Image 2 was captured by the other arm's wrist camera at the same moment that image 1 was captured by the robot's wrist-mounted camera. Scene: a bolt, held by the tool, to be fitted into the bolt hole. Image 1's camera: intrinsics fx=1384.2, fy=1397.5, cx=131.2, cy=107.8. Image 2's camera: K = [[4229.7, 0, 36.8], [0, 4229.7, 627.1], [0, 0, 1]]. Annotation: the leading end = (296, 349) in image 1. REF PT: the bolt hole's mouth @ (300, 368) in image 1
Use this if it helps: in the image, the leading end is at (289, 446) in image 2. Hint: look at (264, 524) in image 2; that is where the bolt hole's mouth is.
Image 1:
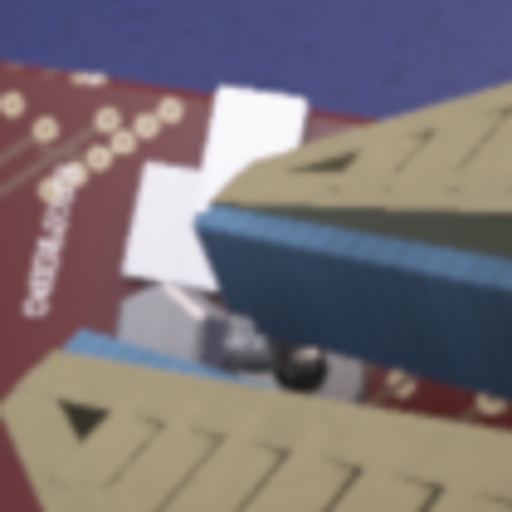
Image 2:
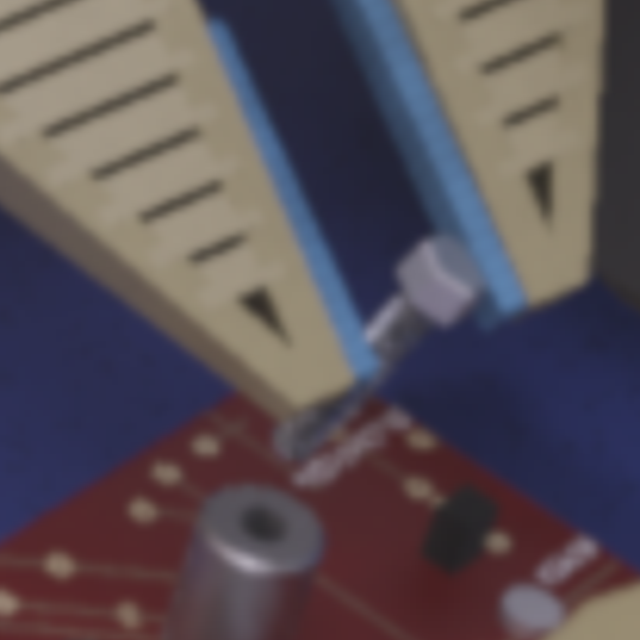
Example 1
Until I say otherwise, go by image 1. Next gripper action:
Swing the bolt's rear end 19° right and 7° toward the top of the picture, pivoting on its leading end. Then guide it straight in.
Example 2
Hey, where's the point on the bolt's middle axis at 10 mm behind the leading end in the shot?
(228, 343)
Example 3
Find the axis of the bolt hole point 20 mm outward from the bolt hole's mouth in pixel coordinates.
(287, 304)
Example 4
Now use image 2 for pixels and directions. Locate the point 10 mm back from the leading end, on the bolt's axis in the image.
(379, 348)
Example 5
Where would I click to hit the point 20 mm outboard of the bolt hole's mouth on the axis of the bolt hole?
(341, 288)
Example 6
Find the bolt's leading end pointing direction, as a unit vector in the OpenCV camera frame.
[-0.54, 0.59, 0.60]
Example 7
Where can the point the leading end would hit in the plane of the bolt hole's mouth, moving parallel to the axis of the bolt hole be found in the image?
(263, 524)
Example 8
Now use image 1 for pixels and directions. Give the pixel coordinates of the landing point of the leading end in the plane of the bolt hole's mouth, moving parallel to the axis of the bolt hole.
(300, 368)
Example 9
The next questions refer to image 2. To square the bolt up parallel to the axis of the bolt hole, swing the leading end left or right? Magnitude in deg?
right, 21°
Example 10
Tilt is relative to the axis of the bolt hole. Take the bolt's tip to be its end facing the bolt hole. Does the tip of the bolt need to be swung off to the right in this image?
Yes.
